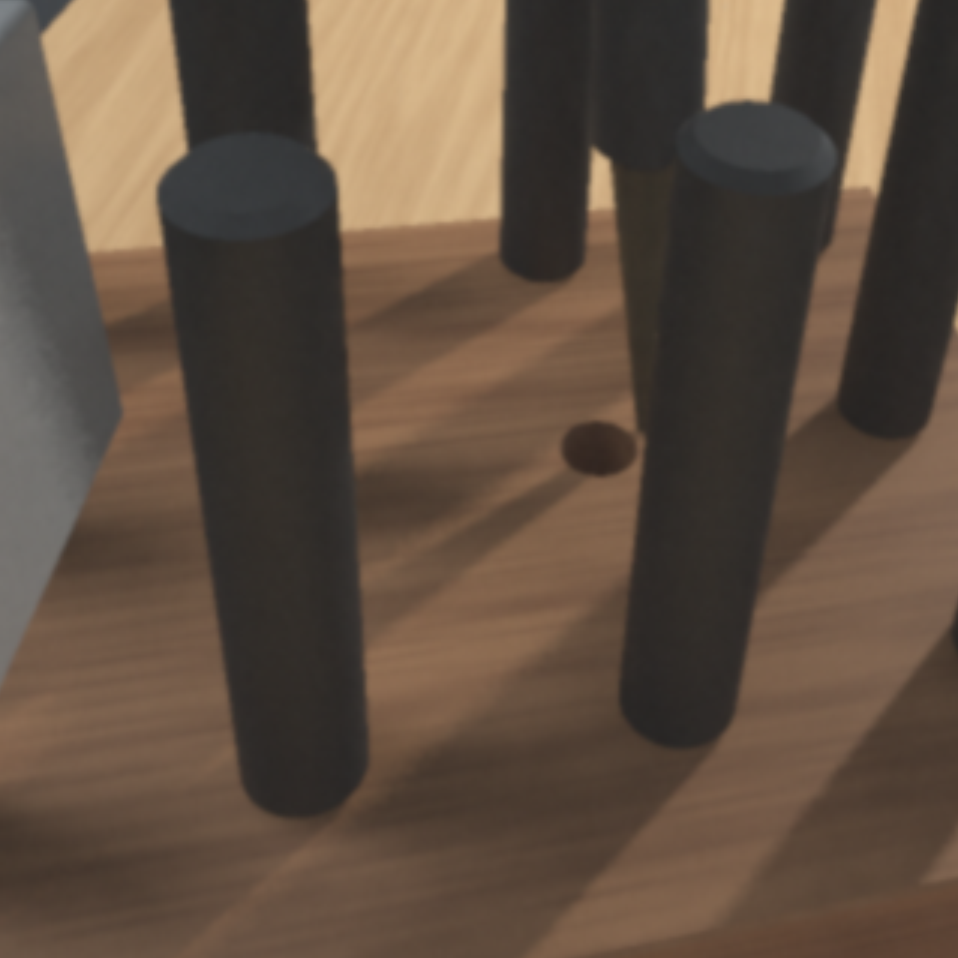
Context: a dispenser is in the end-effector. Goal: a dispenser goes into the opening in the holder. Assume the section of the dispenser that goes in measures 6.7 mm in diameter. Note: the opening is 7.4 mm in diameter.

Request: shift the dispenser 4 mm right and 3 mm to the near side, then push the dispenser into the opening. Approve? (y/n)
No. That move goes the wrong way. Tilt the dispenser's top 4° right and 3° to the near side, pivoting on its lower end. Move the dispenser 4 mm left and 3 mm to the near side. Then slide it straight in.
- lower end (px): (643, 428)
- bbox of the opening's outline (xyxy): [559, 420, 637, 477]
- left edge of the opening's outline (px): (560, 444)
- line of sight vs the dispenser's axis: 49°
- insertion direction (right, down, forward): [-0.08, 0.81, 0.59]
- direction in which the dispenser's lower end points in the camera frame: [-0.02, 0.84, 0.55]
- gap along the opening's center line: 0 mm
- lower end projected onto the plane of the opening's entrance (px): (642, 430)
